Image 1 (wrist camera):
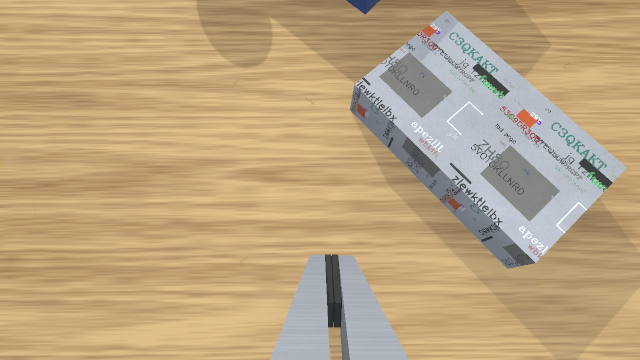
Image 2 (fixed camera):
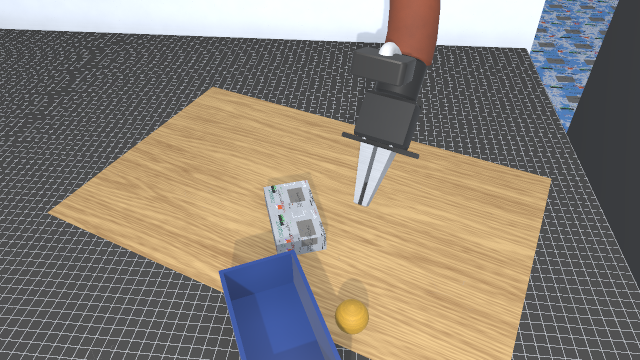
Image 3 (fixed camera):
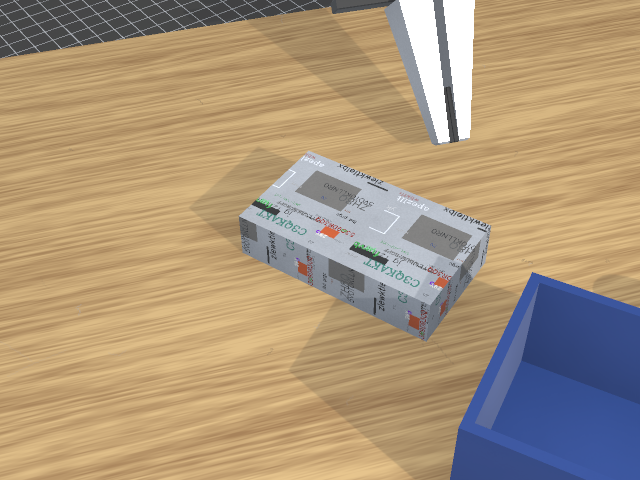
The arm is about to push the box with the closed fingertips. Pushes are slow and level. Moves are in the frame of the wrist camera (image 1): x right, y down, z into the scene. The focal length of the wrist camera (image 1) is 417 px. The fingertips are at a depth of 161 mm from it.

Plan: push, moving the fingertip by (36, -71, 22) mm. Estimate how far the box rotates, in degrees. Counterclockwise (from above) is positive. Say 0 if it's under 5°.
-28

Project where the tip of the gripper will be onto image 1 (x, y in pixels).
(410, 93)

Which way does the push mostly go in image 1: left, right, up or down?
up

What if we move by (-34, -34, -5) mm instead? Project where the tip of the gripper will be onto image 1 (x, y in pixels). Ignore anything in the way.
(239, 178)

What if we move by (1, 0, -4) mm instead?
(333, 268)

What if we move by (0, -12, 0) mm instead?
(331, 234)

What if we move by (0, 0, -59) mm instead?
(337, 315)

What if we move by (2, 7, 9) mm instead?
(336, 279)
